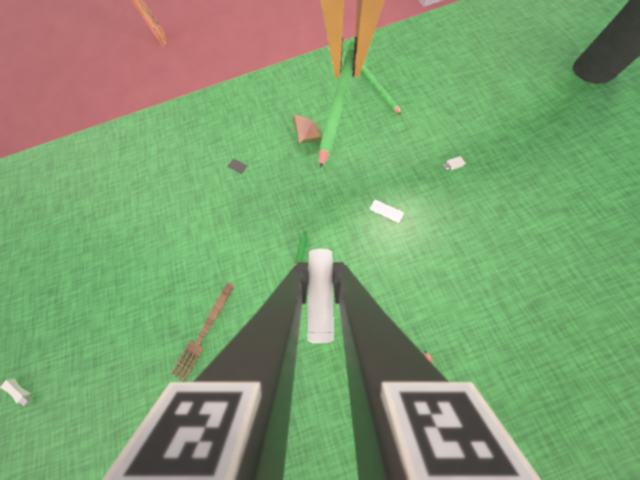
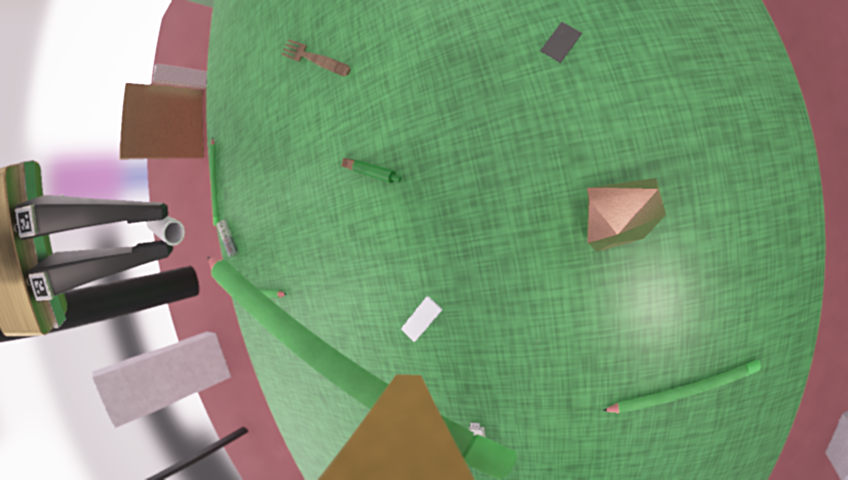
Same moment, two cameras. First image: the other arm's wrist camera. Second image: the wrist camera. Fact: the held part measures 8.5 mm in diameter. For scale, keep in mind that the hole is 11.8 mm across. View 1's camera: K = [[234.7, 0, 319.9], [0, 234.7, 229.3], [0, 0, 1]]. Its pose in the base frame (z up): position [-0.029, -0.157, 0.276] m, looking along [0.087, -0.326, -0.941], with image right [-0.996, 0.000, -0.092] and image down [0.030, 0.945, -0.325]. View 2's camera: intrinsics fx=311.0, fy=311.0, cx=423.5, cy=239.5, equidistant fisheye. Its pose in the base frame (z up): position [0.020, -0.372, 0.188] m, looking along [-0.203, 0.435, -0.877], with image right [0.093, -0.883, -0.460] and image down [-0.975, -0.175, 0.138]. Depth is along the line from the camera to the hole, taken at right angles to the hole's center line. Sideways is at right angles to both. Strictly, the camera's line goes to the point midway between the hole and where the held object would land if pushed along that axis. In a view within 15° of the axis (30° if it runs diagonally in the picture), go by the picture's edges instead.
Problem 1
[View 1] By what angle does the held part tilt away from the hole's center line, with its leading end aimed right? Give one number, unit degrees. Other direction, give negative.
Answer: -13
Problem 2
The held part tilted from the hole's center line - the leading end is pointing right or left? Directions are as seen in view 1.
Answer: left
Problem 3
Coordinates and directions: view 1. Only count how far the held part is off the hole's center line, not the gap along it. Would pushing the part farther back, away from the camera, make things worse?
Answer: No
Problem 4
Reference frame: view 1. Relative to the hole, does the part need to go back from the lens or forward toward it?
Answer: Back from the lens, 2.8 mm.
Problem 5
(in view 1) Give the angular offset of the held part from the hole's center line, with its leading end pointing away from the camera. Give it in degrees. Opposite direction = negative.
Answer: -1
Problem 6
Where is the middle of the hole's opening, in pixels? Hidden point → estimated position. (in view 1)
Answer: (320, 251)
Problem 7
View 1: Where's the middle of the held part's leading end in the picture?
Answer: (320, 167)
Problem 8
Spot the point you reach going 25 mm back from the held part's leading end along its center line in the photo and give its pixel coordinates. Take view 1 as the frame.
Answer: (328, 138)
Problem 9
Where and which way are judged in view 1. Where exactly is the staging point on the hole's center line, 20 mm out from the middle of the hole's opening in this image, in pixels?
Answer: (320, 221)
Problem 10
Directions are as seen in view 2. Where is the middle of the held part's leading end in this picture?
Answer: (208, 257)
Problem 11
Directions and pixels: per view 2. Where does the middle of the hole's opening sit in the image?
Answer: (173, 232)
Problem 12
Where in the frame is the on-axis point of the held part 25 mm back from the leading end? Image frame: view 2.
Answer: (238, 286)
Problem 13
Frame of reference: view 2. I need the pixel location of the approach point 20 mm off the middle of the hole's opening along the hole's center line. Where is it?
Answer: (184, 239)
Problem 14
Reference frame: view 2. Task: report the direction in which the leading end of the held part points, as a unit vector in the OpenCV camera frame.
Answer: [-0.85, -0.38, 0.35]
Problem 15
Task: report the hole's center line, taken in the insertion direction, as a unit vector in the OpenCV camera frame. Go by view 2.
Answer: [-0.88, -0.17, 0.44]
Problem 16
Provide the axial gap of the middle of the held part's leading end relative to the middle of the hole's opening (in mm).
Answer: 58.8
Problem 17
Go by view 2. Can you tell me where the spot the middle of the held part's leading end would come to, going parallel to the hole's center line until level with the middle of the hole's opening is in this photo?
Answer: (169, 233)
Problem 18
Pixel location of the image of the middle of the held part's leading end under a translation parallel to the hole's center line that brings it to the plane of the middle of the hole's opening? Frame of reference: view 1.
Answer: (320, 250)
